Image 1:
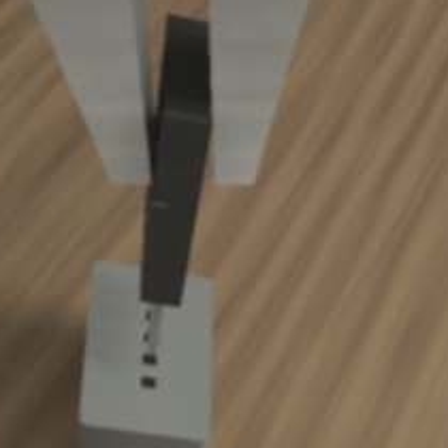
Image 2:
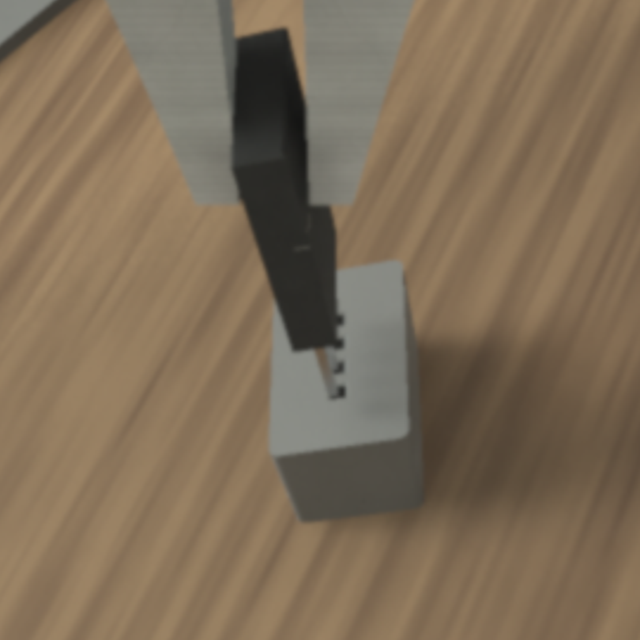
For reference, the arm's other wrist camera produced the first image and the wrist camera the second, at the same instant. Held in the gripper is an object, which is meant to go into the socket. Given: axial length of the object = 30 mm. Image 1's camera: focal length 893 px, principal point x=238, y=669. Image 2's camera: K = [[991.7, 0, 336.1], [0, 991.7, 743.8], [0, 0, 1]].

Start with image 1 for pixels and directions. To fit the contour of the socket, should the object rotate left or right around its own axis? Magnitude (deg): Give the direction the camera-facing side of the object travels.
0.0°

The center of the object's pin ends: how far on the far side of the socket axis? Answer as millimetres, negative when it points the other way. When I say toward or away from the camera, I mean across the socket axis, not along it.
2

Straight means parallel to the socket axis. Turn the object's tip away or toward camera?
away

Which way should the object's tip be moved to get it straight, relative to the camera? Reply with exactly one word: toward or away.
away
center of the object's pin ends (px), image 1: x=153, y=317
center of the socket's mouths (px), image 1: x=149, y=347
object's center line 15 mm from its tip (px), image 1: x=168, y=207
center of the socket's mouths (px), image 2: x=337, y=354
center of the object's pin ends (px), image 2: x=332, y=353
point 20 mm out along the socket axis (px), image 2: x=292, y=197
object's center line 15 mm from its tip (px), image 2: x=301, y=240
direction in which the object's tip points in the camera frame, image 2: [0.20, 0.35, 0.92]
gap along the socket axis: 3 mm
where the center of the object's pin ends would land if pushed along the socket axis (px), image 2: x=337, y=370
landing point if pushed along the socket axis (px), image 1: x=150, y=333
